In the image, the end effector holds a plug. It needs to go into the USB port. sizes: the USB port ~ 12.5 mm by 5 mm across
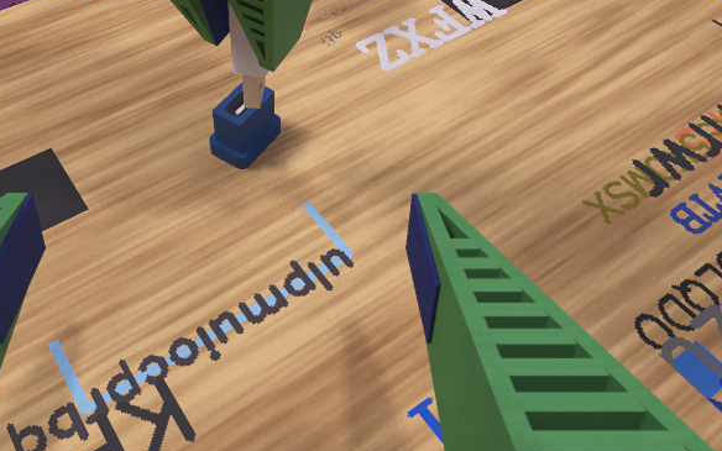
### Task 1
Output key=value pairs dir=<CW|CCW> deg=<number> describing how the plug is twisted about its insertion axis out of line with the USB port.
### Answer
dir=CCW deg=28
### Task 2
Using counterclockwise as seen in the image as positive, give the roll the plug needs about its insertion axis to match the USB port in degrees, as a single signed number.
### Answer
-28
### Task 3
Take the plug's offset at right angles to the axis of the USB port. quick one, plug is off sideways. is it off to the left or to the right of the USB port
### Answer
to the right
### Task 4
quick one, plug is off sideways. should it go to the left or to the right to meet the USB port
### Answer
to the left
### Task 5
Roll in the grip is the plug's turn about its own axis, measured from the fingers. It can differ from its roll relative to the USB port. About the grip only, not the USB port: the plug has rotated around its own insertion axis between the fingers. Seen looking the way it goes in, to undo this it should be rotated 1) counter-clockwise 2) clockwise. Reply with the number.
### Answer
2
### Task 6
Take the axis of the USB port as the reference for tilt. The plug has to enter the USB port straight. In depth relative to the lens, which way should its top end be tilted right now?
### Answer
Toward the lens
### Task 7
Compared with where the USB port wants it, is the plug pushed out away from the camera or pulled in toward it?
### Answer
Pulled in
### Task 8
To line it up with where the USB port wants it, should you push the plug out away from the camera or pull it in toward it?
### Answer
Push out
